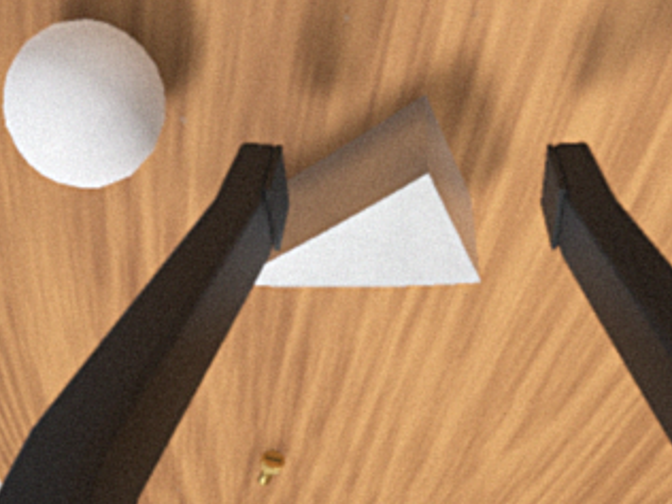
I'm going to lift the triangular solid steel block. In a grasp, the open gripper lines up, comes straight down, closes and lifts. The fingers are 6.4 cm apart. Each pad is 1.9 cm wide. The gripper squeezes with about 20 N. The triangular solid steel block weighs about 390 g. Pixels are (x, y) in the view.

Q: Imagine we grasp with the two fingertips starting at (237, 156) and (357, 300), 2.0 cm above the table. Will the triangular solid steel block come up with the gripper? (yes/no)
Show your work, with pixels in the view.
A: Way in: clear.
The fingers overlap it by 1.6 cm from their tips.
Width at the pads: 1.8 cm
Once gripped, the pads press on it about 15° from head-on.
Weight: about 390 g
Center of mass: (377, 208), 2.4 cm horizontally from the middle of where it's gripped
The pads can hold that.
Answer: yes
